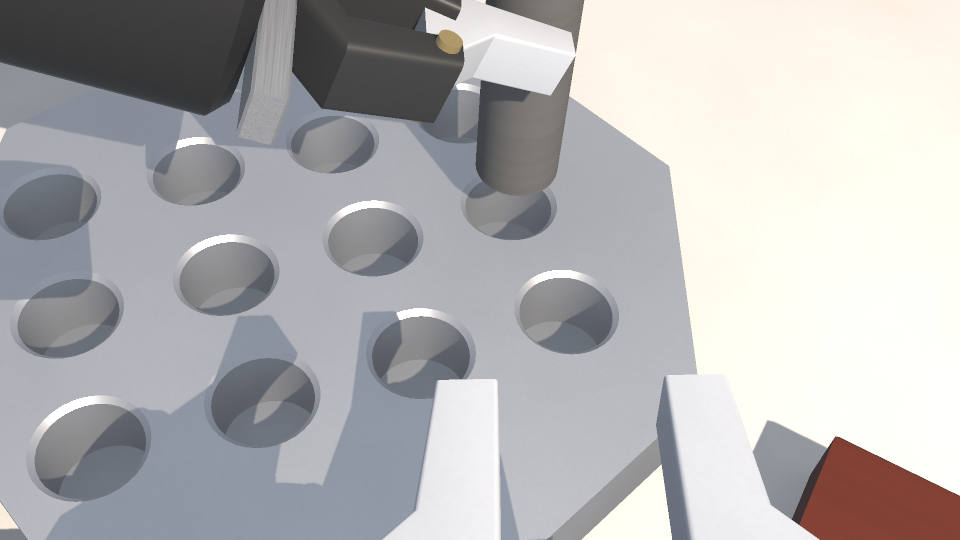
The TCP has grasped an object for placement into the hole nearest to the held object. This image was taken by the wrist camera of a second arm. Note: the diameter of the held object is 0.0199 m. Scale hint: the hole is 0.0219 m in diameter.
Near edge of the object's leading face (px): (513, 195)
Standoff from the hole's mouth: 14.0 mm
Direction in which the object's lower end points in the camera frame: [-0.05, 0.60, 0.80]
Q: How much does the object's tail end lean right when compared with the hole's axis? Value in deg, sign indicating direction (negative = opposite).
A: -0.3
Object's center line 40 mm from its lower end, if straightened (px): (532, 29)
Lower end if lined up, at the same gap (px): (513, 164)
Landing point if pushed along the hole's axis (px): (511, 204)
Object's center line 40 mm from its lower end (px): (530, 34)
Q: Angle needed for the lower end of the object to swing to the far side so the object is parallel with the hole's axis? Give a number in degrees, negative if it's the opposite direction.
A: -2.2
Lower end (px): (516, 165)
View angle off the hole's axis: 43.2°
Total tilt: 2.2°
